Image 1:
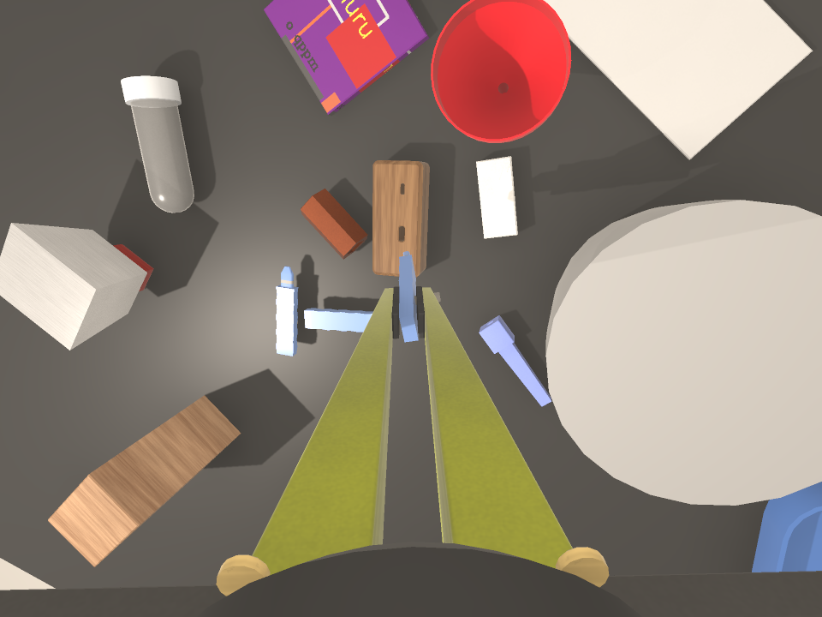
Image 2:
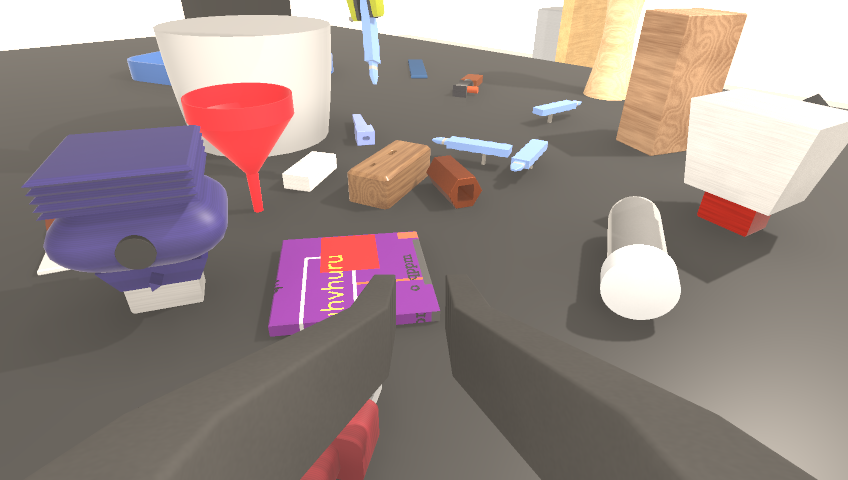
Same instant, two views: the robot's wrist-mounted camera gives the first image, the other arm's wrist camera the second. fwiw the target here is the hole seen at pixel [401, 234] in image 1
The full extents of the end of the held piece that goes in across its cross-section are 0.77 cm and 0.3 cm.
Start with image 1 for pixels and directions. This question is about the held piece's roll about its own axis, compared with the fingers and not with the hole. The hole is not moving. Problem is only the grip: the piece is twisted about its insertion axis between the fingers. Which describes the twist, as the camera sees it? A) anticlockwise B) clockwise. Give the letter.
A
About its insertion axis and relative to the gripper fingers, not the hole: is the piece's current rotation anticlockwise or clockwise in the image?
anticlockwise
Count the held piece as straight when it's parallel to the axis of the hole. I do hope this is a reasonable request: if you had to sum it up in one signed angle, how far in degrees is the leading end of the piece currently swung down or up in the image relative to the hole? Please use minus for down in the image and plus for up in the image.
+18°
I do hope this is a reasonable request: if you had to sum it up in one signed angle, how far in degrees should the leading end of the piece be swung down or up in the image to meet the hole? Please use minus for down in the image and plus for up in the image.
-18°
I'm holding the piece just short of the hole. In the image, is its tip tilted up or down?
Up
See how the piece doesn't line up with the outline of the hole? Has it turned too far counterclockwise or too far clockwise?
counterclockwise
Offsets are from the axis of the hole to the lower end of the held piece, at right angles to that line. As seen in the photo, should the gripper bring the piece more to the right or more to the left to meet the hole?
It should bring it more to the left.
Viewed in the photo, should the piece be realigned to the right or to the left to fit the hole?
Left
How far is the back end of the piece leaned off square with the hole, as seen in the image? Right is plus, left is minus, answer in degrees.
14°
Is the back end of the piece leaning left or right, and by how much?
Right, 14°
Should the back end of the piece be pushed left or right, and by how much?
Left, 14°
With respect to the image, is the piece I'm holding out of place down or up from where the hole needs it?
down
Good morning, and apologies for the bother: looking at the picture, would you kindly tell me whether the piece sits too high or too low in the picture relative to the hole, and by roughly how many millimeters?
Too low, by 4.2 mm
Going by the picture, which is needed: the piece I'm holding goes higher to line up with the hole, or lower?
higher
